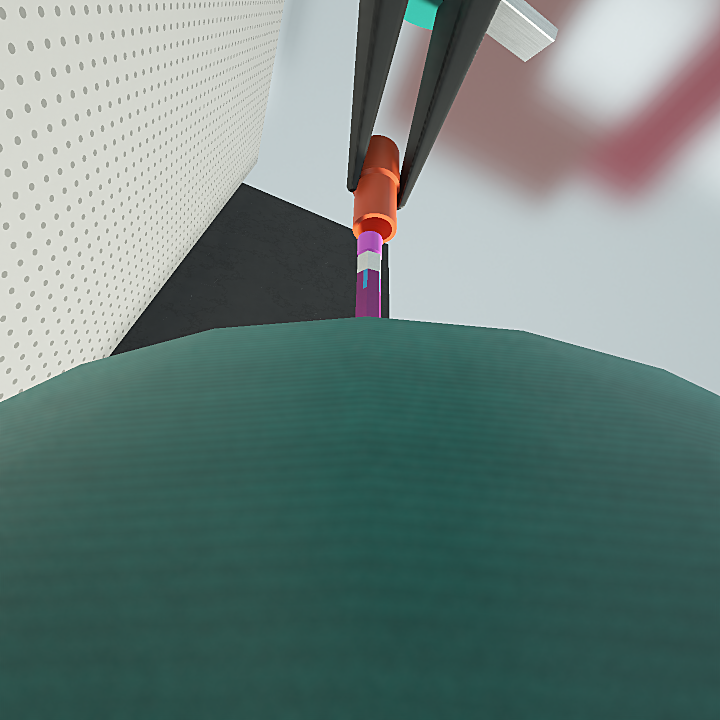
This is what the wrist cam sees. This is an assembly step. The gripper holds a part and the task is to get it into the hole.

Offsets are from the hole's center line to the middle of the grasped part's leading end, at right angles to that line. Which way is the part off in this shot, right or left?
It's off to the left.
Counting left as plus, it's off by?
1.9 mm
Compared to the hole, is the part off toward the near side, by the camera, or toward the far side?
Toward the near side, 2.5 mm.
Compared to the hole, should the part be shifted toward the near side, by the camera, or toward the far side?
Toward the far side, 2.5 mm.
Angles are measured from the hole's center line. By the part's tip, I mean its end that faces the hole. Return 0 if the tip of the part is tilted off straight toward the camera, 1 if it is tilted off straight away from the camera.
1
